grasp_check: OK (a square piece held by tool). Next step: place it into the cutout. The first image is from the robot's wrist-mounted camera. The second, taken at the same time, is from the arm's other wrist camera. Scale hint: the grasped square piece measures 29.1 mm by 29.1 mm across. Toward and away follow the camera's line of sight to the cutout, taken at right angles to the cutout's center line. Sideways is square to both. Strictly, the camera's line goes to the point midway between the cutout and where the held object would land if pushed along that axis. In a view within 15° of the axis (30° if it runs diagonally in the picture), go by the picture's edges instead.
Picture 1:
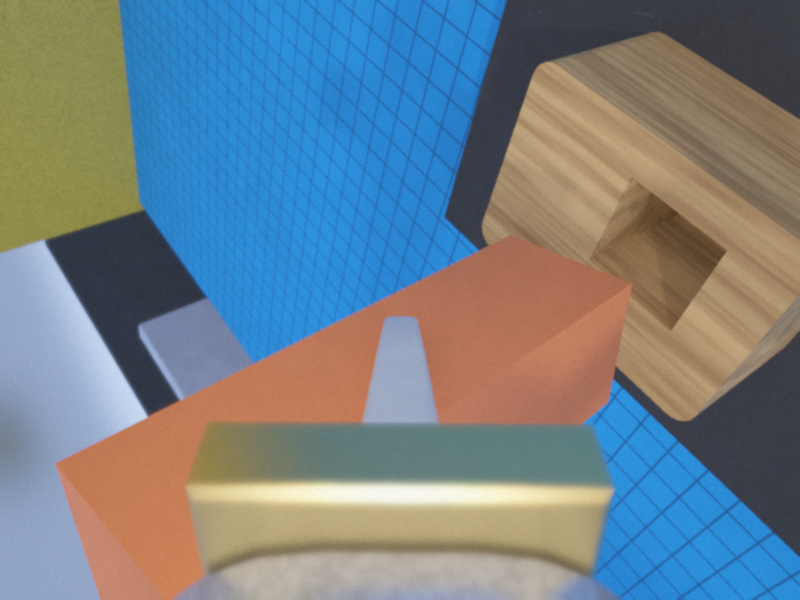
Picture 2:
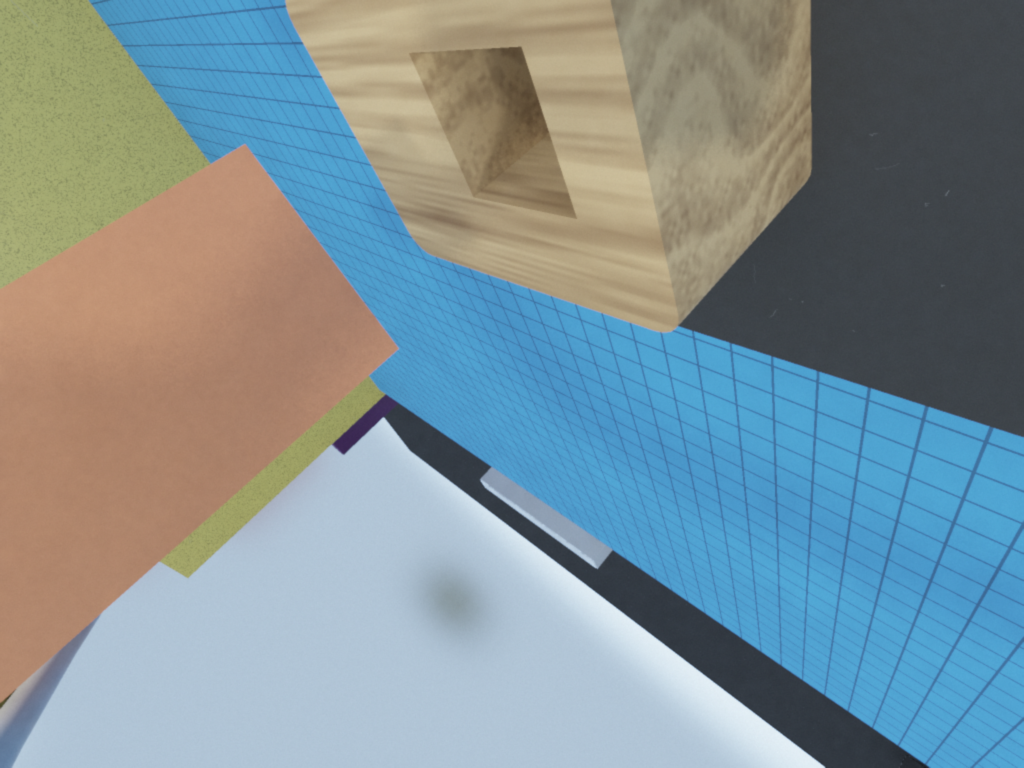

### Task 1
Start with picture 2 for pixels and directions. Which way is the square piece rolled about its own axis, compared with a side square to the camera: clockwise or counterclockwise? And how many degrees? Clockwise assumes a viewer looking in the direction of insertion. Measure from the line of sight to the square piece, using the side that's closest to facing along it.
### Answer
clockwise, 5°
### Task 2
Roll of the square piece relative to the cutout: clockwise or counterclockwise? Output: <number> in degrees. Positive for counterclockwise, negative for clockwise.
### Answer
18
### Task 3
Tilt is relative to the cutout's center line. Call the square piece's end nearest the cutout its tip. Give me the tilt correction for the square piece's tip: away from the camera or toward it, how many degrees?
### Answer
Toward the camera, 6°
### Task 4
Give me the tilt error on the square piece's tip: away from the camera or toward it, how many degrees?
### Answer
Away from the camera, 6°
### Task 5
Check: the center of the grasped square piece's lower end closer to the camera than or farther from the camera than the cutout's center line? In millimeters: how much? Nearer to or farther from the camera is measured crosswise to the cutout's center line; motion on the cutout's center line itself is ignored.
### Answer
closer, 7.0 mm
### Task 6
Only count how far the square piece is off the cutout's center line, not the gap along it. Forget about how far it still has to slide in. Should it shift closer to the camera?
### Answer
No
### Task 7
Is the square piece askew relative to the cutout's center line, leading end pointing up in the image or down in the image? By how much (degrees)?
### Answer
down, 2°
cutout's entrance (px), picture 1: (651, 255)
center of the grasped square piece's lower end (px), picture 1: (559, 317)
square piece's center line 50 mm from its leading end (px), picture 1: (390, 428)
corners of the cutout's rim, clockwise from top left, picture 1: (631, 176), (727, 250), (670, 331), (589, 260)
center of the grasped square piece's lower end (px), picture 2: (292, 268)
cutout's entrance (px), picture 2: (493, 136)
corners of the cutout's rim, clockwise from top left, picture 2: (408, 52), (521, 46), (577, 219), (473, 197)
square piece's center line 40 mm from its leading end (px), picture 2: (13, 472)
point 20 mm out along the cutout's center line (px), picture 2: (411, 202)
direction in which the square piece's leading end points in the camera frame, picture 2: [0.63, -0.65, 0.42]
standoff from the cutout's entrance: 43.3 mm
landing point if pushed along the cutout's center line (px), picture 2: (500, 104)
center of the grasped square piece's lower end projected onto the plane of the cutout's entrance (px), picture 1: (677, 251)
